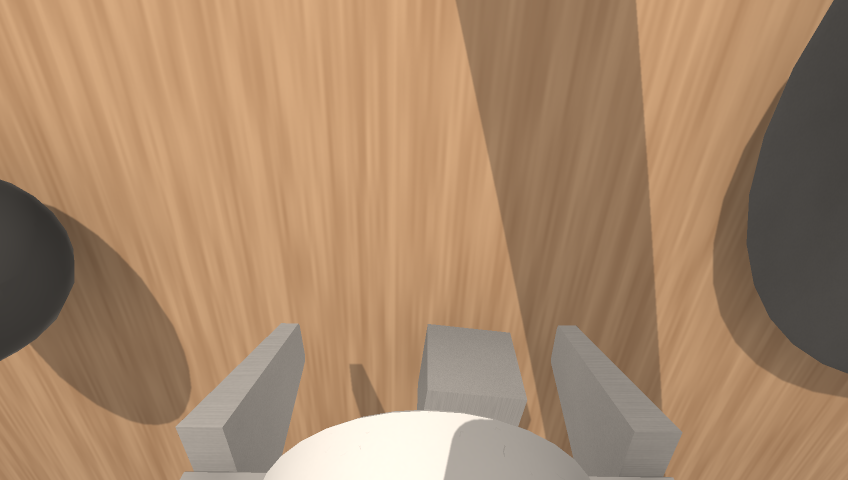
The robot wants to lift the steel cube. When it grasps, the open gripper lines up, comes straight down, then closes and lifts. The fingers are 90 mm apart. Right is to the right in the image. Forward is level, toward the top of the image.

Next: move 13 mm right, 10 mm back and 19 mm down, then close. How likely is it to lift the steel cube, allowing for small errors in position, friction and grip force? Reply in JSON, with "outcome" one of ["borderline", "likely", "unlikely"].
{"outcome": "borderline"}

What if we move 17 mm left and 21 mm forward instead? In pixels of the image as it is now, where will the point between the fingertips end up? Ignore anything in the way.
(376, 294)

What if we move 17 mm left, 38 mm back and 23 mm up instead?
(380, 468)

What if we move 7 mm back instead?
(427, 356)

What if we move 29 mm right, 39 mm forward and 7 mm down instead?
(518, 235)

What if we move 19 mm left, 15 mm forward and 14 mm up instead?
(366, 335)

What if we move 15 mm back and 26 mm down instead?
(427, 327)

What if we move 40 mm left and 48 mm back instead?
(330, 430)

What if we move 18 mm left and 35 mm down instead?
(386, 286)
